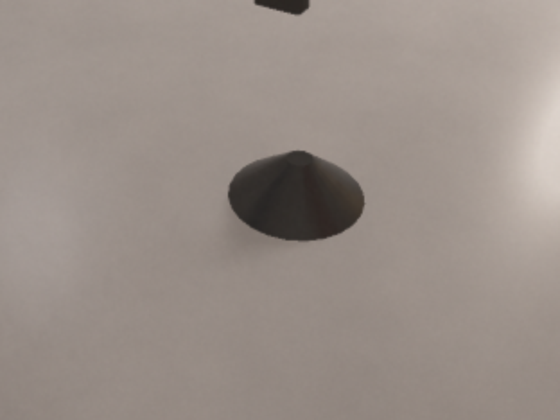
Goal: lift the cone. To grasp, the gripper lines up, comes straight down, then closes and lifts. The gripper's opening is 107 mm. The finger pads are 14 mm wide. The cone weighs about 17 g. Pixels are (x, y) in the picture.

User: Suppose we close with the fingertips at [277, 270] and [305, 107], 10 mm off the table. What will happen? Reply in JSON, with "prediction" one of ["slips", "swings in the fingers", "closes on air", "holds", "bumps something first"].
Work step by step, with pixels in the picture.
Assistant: Way in: clear.
The fingers overlap it by 8 mm from their tips.
They meet a corner or a slope.
That's too steep for friction to hold.
Answer: {"prediction": "slips"}
